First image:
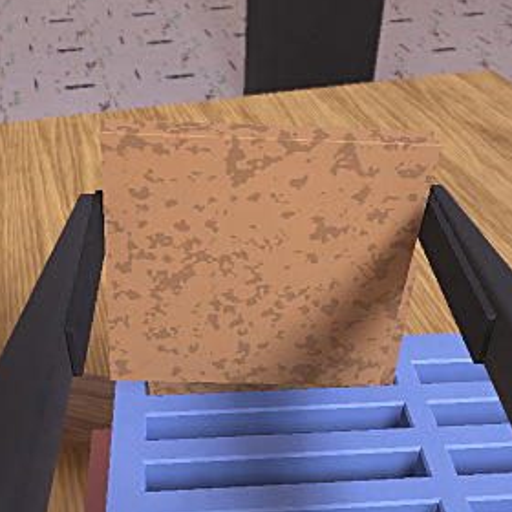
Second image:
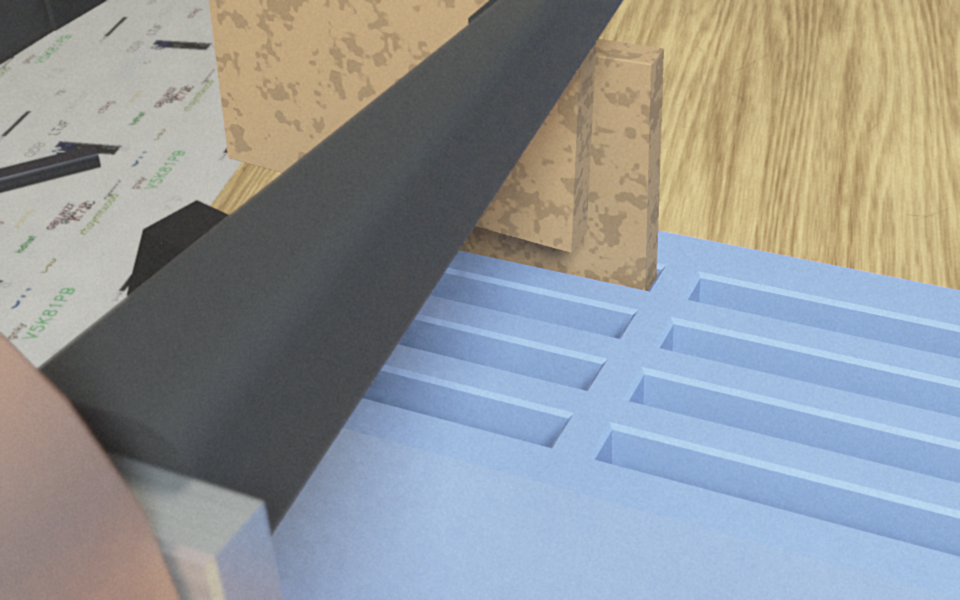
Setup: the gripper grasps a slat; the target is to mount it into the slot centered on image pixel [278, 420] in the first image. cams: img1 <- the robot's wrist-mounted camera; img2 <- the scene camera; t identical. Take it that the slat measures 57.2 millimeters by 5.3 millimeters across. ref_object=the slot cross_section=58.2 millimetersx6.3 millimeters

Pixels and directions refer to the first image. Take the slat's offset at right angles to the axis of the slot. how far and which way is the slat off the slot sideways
7.7 mm left

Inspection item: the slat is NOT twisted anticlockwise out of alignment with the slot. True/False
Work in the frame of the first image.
True

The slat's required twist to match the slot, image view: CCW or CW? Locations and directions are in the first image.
CCW

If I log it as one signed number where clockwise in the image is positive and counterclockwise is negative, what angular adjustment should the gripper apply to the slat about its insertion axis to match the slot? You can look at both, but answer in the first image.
-2°

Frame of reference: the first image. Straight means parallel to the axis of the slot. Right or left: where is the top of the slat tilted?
right

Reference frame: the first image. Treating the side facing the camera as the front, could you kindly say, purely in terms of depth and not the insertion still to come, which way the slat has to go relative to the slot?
Toward the front

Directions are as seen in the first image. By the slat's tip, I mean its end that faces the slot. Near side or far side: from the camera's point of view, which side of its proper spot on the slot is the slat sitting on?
Far side
